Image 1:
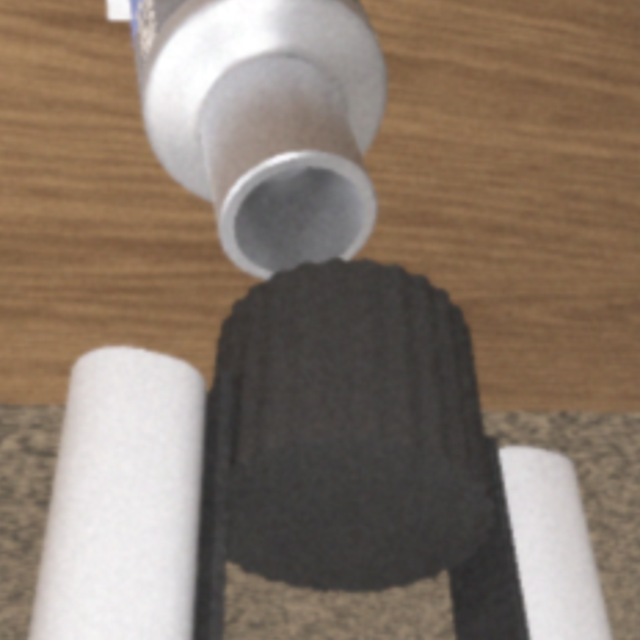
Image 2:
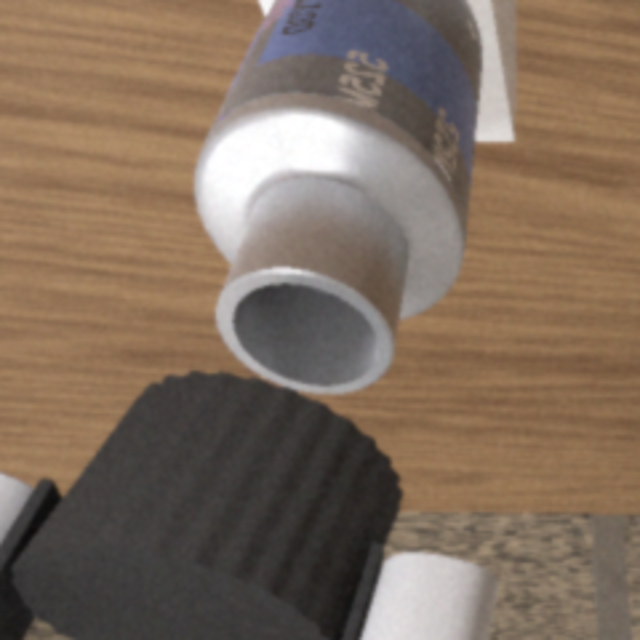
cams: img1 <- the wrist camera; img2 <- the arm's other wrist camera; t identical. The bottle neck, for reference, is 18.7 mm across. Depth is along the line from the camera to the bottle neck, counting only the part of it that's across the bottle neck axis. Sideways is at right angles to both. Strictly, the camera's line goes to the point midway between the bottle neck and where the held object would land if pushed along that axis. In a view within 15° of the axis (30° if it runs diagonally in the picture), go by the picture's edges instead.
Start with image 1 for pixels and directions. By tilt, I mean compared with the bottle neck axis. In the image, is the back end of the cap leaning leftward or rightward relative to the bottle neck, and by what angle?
Leftward, 11°
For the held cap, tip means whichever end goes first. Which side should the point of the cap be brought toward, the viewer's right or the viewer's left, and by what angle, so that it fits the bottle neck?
The viewer's left, 11°
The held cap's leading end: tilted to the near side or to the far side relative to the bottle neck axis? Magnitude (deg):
far side, 3 degrees
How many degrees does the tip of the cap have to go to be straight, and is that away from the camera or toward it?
3°, toward the camera
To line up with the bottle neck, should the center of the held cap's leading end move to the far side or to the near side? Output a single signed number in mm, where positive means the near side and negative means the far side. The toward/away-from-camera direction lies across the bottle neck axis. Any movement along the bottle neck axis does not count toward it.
-0.6
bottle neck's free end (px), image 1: [299, 223]
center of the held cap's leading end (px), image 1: [343, 354]
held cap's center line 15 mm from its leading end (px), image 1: [344, 480]
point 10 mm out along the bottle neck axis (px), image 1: [316, 283]
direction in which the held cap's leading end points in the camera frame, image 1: [0.03, -0.79, 0.61]
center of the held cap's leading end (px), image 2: [275, 463]
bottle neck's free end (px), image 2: [308, 337]
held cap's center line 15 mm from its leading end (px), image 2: [208, 584]
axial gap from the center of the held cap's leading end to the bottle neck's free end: 21.2 mm
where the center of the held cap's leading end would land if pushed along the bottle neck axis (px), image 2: [309, 332]
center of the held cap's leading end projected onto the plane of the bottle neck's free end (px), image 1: [304, 217]
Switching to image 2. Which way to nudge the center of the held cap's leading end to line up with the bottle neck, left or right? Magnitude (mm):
0.0 mm
